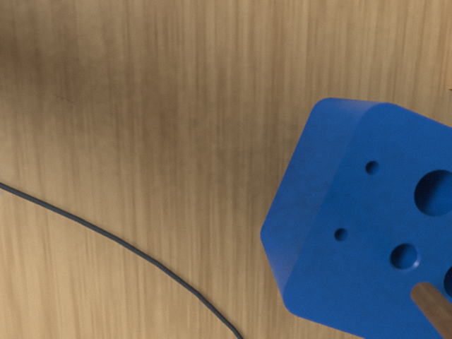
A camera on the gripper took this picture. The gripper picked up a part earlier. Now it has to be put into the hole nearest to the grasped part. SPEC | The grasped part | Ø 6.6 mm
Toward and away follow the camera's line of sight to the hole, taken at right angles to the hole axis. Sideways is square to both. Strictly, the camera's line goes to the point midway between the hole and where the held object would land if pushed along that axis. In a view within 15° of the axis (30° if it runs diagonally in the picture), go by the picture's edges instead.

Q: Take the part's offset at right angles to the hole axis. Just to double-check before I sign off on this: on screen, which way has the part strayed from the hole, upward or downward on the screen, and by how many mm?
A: Downward, 3.9 mm
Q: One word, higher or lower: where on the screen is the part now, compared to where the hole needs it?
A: lower
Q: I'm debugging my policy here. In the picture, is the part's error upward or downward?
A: Downward
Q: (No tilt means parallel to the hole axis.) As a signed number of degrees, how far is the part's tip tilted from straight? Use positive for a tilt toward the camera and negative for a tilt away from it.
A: -4°
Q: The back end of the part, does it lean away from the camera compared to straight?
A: No
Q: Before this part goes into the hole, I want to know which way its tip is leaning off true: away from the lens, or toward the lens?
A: Away from the lens
